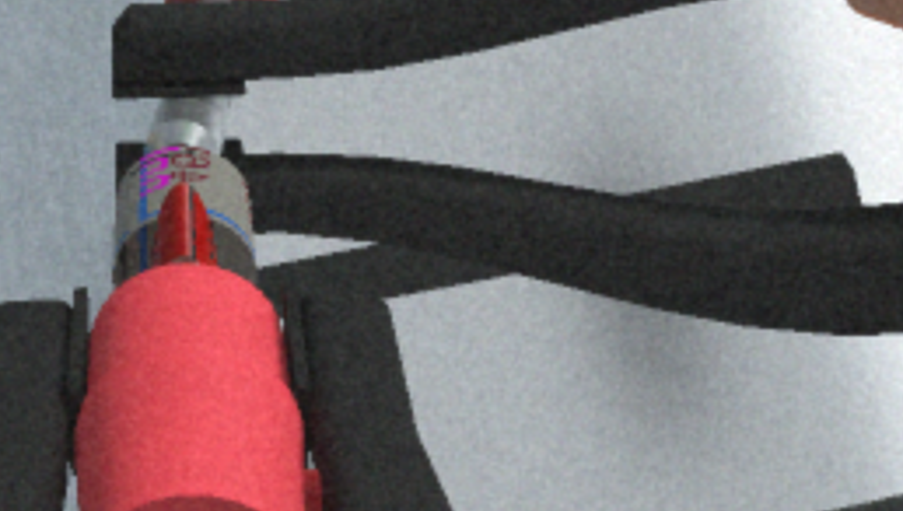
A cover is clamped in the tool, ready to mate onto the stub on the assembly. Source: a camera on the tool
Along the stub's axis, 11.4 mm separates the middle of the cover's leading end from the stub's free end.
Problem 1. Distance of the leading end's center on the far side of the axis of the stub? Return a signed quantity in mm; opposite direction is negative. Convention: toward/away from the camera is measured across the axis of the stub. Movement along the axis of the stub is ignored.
-1
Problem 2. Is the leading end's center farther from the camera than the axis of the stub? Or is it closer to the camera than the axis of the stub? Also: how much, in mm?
closer, 1 mm
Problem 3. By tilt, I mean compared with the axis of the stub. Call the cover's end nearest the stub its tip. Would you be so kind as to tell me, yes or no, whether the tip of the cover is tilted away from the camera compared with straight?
No
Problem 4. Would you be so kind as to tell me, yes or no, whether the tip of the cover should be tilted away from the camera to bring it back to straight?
Yes
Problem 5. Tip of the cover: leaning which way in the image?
Left
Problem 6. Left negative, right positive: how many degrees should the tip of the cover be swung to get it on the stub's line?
7.8°
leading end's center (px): (182, 204)
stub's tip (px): (179, 162)
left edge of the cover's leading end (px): (117, 191)
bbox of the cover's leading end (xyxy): [115, 144, 249, 261]
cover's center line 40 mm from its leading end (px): (190, 479)
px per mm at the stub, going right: 9.8
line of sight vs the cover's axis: 30.1 deg
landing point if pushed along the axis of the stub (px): (193, 160)
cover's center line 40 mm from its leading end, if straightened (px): (130, 419)
